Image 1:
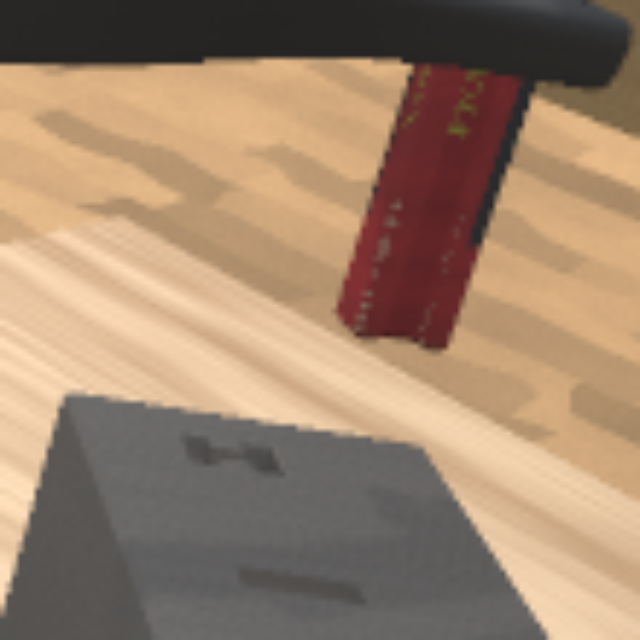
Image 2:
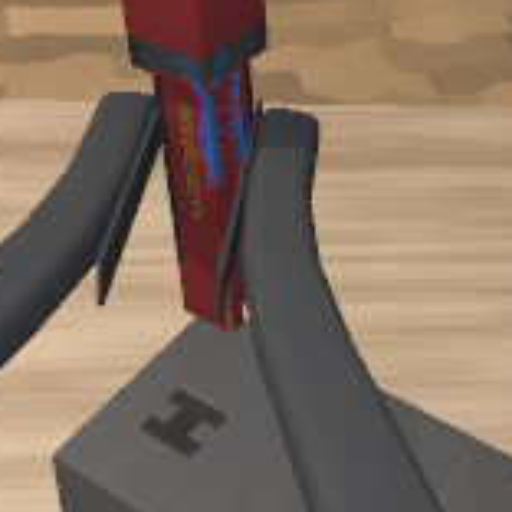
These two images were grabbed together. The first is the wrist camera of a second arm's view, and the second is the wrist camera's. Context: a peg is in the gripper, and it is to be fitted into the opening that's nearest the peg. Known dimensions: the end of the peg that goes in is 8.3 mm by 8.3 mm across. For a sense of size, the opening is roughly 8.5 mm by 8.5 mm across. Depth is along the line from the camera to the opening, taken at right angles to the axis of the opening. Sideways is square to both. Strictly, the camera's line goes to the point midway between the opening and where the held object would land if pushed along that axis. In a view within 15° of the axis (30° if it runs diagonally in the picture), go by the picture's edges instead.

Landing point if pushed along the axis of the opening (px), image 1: (343,469)
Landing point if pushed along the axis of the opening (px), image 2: (230,373)
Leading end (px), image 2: (228,307)
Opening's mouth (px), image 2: (184,419)
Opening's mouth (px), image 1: (233,452)
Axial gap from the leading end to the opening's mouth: 12.9 mm
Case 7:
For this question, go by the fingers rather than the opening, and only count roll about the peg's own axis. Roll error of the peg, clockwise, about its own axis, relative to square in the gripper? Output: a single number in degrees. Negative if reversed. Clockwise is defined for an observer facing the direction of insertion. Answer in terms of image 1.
30.9
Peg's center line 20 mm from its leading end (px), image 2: (214,187)
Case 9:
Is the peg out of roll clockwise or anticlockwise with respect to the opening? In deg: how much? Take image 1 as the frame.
Clockwise, 1.5°
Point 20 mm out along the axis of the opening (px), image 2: (177,313)
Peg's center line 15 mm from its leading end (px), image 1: (442,168)
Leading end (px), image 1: (388,335)
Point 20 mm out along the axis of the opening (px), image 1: (300,241)
